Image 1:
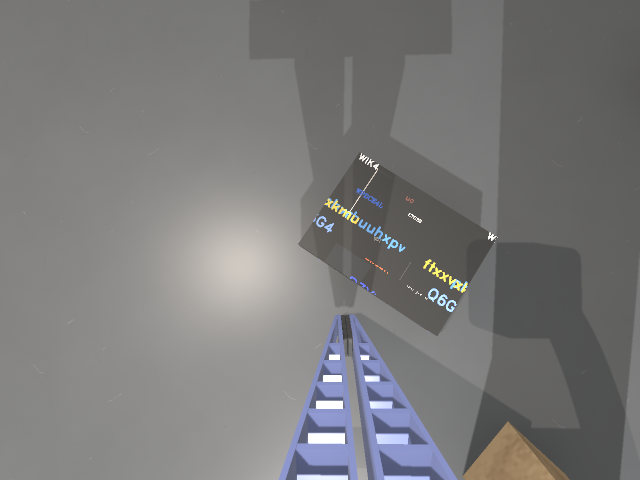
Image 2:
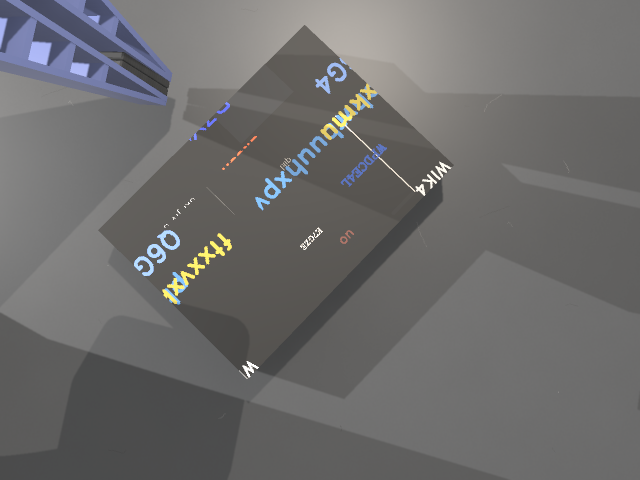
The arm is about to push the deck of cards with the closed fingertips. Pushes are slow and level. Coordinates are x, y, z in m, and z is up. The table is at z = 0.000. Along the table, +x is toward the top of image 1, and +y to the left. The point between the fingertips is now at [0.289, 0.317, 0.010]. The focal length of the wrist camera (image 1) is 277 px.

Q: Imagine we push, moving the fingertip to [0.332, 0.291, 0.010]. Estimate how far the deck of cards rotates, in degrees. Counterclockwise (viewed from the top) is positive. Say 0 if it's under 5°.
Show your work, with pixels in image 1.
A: The push goes from [344, 323] to [387, 251].
In image 1, it goes mostly up.
The center of mass is at [393, 242].
The push's line passes through the center of mass.
Pushing up, through the center of mass, slides it with almost no turn.
Answer: 0

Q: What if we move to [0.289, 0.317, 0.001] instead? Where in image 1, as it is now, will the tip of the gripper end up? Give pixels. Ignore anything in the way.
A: [343, 320]

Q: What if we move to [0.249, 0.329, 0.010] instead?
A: [325, 392]
